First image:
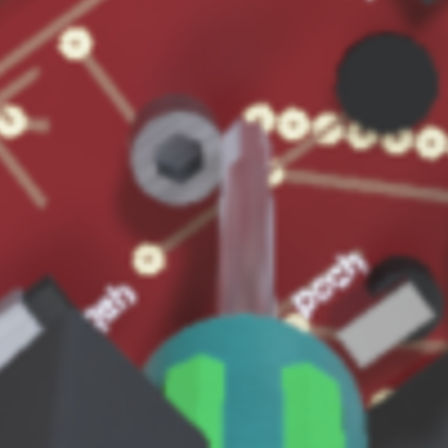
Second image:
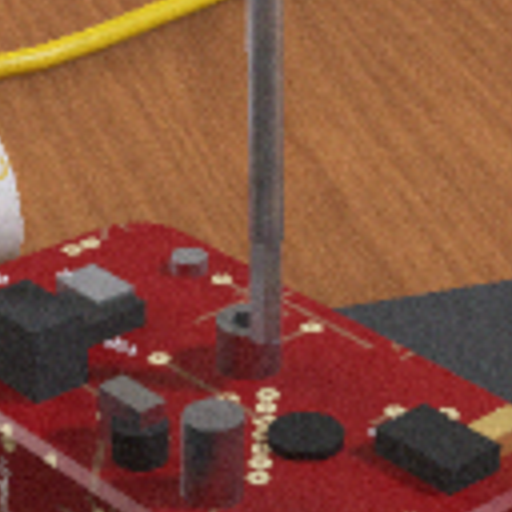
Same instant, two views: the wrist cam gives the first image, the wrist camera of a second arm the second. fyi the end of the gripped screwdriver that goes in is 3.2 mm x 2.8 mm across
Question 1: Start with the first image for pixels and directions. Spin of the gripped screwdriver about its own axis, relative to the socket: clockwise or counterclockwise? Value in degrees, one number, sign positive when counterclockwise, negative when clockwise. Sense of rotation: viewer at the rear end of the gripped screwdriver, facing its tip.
12
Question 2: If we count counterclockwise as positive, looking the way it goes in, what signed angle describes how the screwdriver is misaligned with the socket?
12°
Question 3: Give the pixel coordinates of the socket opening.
(179, 158)
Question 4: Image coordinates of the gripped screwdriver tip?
(246, 140)
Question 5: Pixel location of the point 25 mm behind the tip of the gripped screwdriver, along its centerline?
(246, 255)
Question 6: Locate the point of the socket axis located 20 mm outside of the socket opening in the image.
(202, 247)
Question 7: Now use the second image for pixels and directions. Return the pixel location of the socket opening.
(249, 319)
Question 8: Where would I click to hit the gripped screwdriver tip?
(266, 339)
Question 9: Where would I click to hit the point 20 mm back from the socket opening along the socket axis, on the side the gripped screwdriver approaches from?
(250, 124)
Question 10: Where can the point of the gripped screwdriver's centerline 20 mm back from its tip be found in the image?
(265, 133)
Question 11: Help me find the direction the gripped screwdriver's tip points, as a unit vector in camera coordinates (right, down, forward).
[0.00, 0.92, 0.39]
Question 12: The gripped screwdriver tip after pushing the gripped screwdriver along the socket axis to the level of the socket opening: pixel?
(266, 342)
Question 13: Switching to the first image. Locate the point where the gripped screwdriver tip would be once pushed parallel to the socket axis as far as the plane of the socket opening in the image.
(246, 139)
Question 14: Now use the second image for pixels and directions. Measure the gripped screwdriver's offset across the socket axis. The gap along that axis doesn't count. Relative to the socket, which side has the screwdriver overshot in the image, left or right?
Right
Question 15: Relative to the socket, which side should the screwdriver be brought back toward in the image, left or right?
Left
